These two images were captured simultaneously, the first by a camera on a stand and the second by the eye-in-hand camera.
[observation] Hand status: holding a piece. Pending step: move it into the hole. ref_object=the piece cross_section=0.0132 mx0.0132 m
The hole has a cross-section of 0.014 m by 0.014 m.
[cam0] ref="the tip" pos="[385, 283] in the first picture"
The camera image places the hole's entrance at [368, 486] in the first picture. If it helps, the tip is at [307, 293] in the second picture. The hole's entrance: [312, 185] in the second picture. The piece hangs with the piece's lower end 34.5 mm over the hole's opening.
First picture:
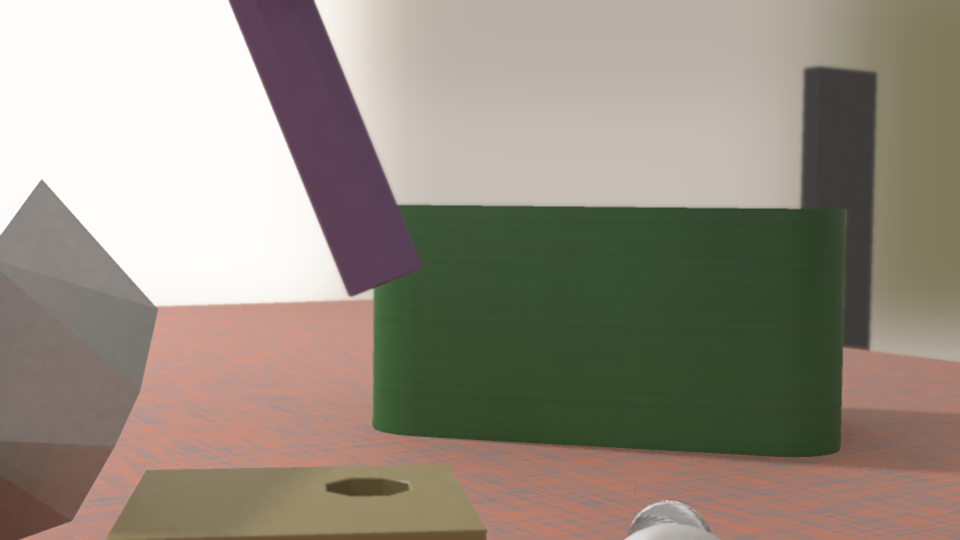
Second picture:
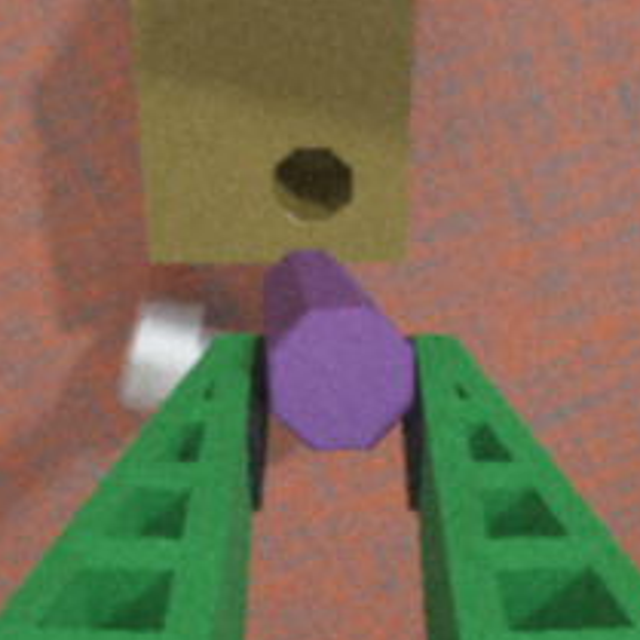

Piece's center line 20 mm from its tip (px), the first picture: [340, 173]
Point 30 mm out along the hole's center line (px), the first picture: [369, 310]
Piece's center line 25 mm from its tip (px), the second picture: [316, 317]
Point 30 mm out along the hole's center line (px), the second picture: [308, 263]
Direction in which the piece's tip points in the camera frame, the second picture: [-0.07, -0.15, 0.99]
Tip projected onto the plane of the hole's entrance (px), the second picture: [311, 198]
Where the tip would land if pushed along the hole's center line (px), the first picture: [384, 486]
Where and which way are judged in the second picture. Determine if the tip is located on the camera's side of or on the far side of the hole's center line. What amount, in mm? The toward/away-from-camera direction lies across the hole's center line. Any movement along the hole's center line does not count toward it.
2.7 mm to the far side
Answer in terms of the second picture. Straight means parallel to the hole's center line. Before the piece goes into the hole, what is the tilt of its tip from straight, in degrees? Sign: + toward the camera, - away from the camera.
-22°
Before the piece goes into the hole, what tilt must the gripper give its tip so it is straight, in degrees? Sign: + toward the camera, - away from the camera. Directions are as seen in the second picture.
+22°
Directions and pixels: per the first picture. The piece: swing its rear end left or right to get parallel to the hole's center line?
Right
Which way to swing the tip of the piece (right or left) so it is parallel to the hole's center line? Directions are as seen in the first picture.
Left
